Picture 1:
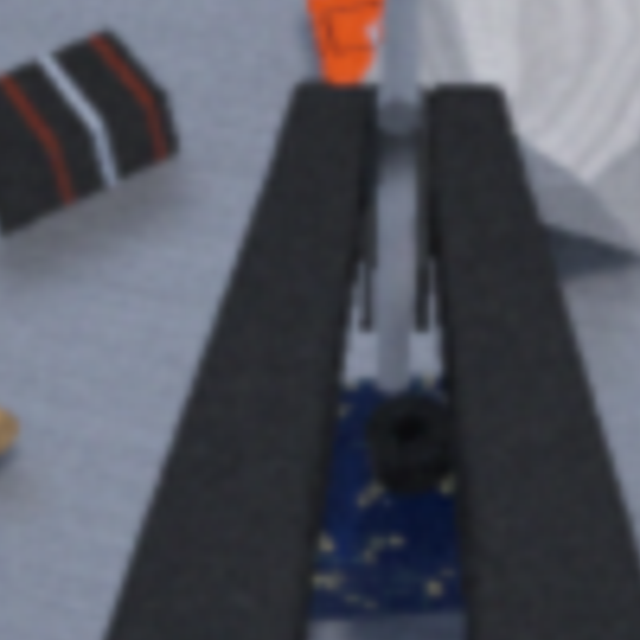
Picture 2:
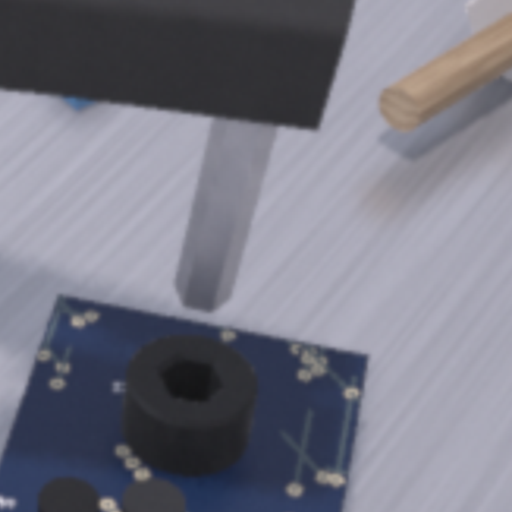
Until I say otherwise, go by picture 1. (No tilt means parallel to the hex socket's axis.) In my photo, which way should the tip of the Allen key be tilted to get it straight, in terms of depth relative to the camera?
Away from the camera
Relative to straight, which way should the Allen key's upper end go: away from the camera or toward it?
Its upper end should go toward the camera.
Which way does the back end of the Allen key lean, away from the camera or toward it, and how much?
Away from the camera, 4 degrees.
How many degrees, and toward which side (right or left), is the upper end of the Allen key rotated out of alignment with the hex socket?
7° to the right
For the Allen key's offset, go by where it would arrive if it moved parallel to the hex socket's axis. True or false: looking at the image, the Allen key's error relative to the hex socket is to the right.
False
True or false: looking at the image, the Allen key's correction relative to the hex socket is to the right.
True
